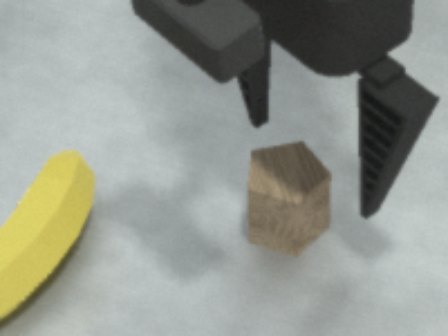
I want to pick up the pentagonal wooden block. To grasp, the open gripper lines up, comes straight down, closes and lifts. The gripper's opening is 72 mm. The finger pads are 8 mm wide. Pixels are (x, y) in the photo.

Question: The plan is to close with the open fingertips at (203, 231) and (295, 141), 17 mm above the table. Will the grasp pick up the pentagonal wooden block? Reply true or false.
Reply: false
